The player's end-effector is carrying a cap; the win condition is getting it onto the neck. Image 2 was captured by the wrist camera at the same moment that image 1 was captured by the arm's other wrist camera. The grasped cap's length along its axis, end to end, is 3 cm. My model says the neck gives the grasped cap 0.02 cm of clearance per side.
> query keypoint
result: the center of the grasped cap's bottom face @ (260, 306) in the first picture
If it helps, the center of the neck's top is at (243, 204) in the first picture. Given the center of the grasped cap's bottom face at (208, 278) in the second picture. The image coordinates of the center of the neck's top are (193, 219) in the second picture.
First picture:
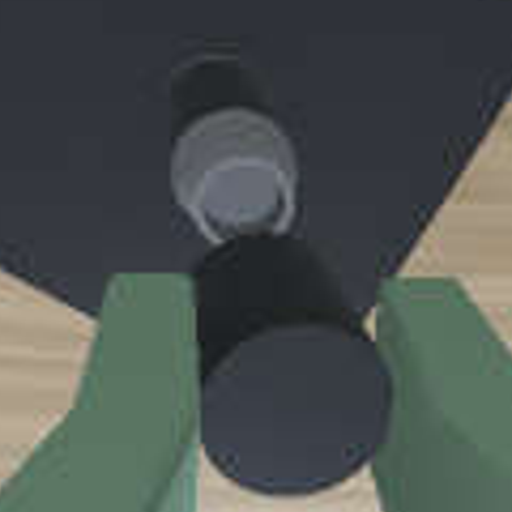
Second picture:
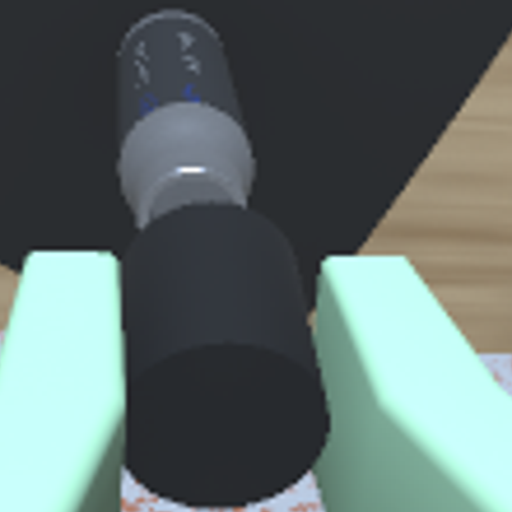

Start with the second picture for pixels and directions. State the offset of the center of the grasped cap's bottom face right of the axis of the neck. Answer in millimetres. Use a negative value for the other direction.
0.9

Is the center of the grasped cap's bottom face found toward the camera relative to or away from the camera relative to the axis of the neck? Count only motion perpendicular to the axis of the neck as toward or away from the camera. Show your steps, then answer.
The second picture: leading end at (208, 278), neck at (193, 219)
The first picture: leading end at (260, 306), neck at (243, 204)
Let g be the gap along the axis, d the offset away from the second picture's camera, and s the offset to the right in the second picture
s ≈ 0.9 mm
In the second picture it looks 7.4 mm out along the axis: 0.46 g + 0.89 d - 0.01 s = 7.4
In the first picture it looks 13.6 mm out along the axis: 0.33 g - 0.94 d - 0.11 s = 13.6
Solving: g = 26.4 mm, d = -5.3 mm
Answer: Toward

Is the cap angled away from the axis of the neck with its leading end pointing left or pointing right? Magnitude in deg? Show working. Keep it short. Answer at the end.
Leading end at (208, 278)
20 mm back along its center line: (217, 373)
If it were straight, that would be at (222, 371)
The difference has a component of 5.5 px left
At about 9.54 px/mm, that's 5.5 / 9.54 = 0.6 mm
Its back end leans asin(0.6 / 20) = 2° that way, so its leading end points right
Answer: Right, 2 degrees
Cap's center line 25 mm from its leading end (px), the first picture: (290, 393)
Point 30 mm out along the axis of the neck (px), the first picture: (264, 279)
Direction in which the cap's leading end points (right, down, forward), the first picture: [-0.05, -0.11, 0.99]
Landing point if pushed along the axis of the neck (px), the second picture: (194, 185)
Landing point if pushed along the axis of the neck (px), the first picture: (242, 236)
